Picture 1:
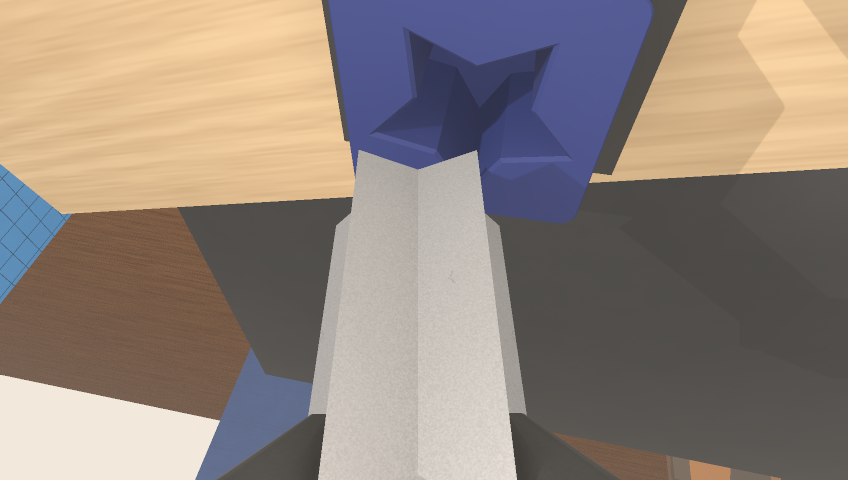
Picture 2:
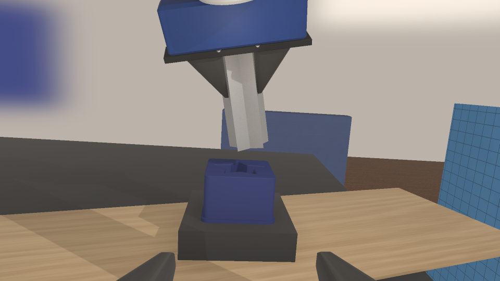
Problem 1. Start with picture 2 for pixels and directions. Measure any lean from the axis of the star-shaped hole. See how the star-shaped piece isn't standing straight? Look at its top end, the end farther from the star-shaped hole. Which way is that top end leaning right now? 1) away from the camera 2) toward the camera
2

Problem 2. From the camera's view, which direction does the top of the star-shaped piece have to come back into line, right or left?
Right

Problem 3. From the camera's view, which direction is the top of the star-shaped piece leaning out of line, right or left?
Left

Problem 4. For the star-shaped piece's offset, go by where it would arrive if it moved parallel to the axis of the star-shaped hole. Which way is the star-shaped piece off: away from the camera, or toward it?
away

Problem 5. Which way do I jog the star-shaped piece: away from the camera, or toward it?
toward

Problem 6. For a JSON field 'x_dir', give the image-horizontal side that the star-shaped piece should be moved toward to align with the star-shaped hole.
left
